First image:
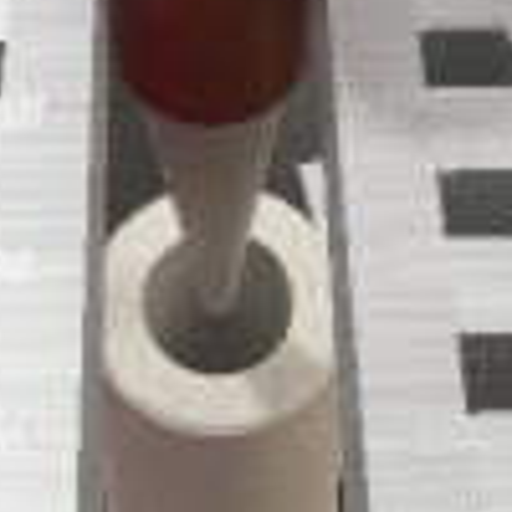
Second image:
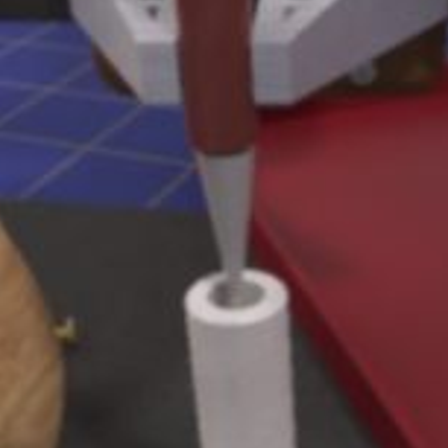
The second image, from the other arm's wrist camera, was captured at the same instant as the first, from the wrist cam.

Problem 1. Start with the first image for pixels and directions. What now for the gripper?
It's lined up and straight, so push it straight in.
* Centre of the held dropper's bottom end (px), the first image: (217, 302)
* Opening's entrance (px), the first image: (217, 300)
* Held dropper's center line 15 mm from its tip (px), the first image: (214, 149)
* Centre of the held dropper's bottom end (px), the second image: (236, 293)
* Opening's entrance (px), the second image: (236, 294)
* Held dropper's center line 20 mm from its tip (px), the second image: (226, 167)
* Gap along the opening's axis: 0.2 mm
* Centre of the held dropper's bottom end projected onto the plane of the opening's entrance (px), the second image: (236, 294)
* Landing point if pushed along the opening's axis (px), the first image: (217, 303)
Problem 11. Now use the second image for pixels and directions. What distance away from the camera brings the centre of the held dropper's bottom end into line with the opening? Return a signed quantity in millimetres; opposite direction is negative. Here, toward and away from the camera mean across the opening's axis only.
-0.2
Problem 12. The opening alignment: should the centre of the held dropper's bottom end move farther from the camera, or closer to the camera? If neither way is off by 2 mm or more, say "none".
none
